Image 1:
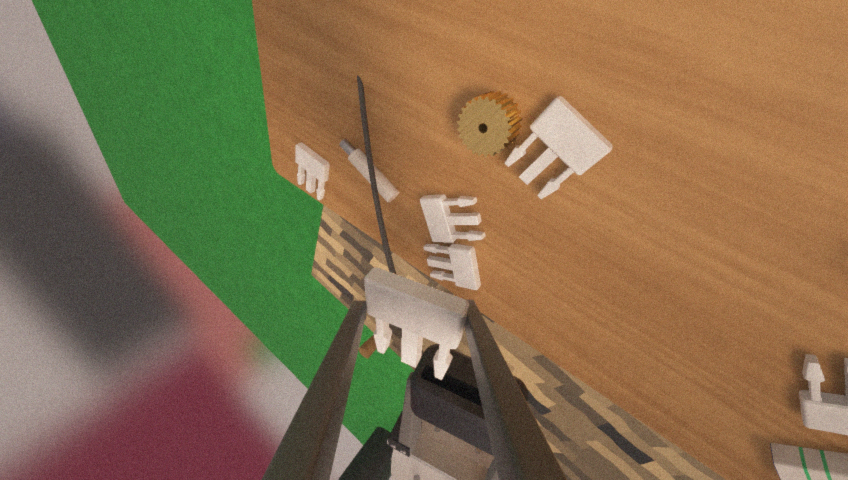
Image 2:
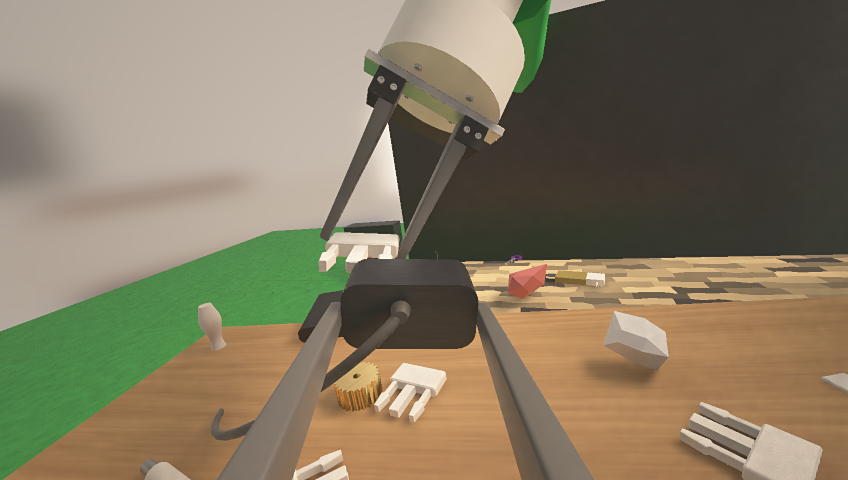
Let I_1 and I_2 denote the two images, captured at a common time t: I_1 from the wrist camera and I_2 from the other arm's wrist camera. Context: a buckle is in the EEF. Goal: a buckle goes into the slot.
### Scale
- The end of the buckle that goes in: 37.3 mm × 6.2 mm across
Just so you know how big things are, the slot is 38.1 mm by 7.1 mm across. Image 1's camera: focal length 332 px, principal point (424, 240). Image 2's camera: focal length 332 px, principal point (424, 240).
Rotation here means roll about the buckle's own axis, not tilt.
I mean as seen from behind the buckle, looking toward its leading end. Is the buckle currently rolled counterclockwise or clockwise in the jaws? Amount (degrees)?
25.3° clockwise

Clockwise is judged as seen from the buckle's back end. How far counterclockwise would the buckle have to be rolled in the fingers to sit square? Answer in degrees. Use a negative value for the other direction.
25.3

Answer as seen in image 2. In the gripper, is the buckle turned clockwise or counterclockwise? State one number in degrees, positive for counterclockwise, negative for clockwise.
25.3

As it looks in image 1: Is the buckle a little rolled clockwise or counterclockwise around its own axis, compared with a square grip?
Clockwise

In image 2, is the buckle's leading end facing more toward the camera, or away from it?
Toward
